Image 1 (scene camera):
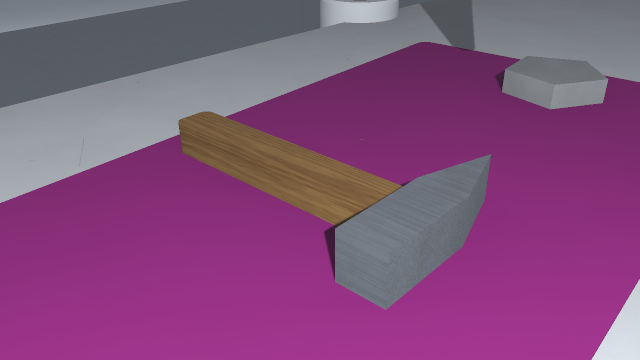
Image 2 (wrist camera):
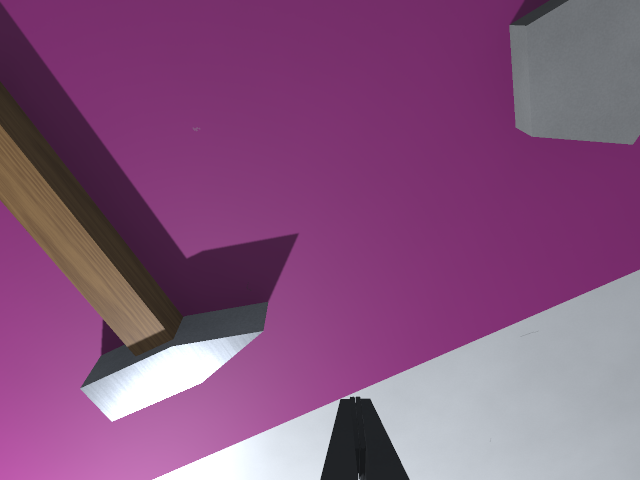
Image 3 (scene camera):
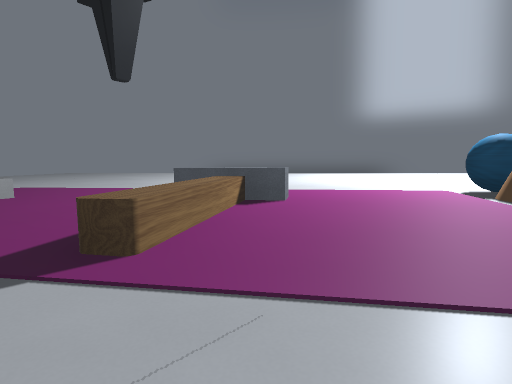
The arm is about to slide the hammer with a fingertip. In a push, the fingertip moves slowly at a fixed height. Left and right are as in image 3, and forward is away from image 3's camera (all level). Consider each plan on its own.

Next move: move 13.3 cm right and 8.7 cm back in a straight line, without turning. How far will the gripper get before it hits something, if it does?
All the way

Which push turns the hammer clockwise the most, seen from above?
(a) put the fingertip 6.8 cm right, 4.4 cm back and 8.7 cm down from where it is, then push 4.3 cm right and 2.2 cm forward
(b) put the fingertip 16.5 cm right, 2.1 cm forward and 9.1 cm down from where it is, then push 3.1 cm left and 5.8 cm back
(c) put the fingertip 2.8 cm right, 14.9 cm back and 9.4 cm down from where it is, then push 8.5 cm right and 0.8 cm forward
(b)

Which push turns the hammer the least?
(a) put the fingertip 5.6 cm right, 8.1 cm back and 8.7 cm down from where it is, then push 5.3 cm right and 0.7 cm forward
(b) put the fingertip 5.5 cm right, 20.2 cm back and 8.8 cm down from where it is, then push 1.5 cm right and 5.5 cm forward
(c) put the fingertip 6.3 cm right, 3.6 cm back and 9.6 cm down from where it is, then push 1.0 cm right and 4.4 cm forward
(b)
